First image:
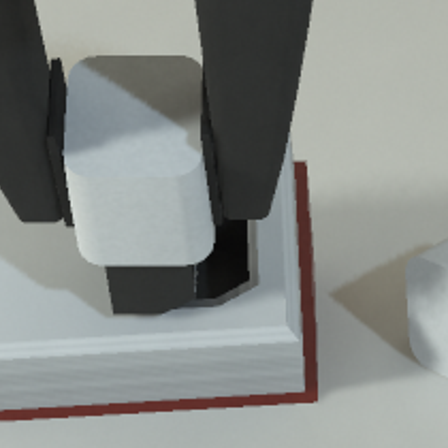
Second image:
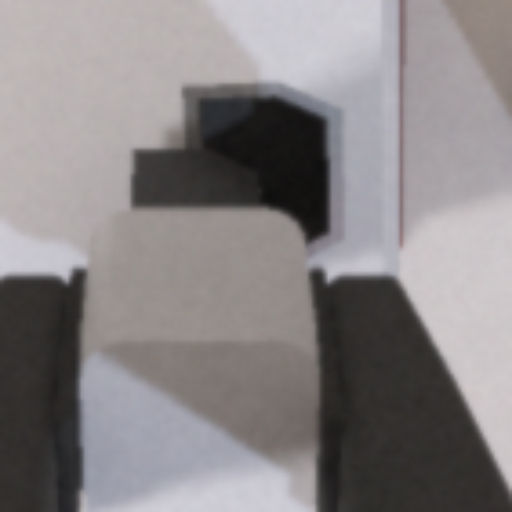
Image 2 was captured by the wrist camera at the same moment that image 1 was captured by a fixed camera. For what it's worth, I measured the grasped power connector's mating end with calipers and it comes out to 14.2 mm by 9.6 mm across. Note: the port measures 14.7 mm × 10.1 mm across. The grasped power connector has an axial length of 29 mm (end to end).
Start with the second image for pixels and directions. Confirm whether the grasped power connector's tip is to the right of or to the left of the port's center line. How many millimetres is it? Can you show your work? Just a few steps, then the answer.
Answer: Tip at [195, 227], port at [265, 179]
Gap along the axis ≈ 1.7 mm
Pushed straight in, it lands at [195, 217]
Its miss has a component of 71.7 px left
Scale that way ≈ 12.59 px/mm
Offset = 71.7 / 12.59 = 5.7 mm
=> left, 5.7 mm

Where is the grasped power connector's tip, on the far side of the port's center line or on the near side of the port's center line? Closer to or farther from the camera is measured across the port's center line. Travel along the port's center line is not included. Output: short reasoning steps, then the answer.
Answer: The second image: tip at [195, 227], port at [265, 179]
The first image: tip at [156, 264], port at [205, 247]
Let g be the gap along the axis, d the offset away from the second image's camera, and s the offset to the right in the second image
s ≈ -5.7 mm
In the second image it looks 3.4 mm out along the axis: 0.47 g + 0.88 d + 0.04 s = 3.4
In the first image it looks -1.2 mm out along the axis: 0.56 g - 0.82 d - 0.09 s = -1.2
Solving: g = 1.7 mm, d = 3.2 mm
=> far side

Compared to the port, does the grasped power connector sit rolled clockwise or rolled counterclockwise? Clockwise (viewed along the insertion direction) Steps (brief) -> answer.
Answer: Across its tip, its midline runs from [134, 228] to [256, 227]
Matched to the port, that would run from [134, 230] to [256, 224]
So it's rolled about 3° clockwise
=> clockwise

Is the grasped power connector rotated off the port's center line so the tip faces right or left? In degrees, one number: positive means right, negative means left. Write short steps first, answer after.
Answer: Tip at [195, 227]
20 mm back along its center line: [198, 368]
If it were straight, that would be at [194, 370]
The difference has a component of 3.8 px right
At about 14.41 px/mm, that's 3.8 / 14.41 = 0.3 mm
Its back end leans asin(0.3 / 20) = 1° that way, so its tip points left
=> -1

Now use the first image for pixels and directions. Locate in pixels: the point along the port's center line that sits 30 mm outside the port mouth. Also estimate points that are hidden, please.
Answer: [183, 96]

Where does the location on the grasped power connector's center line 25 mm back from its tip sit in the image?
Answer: [138, 138]

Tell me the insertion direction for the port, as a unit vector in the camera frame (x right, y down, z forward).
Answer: [0.02, 0.46, 0.89]

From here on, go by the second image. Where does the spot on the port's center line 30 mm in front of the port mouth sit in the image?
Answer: [280, 399]

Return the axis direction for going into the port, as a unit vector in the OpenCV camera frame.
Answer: [0.00, -0.49, 0.87]

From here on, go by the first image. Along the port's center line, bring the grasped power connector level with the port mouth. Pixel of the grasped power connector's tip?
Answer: [157, 272]
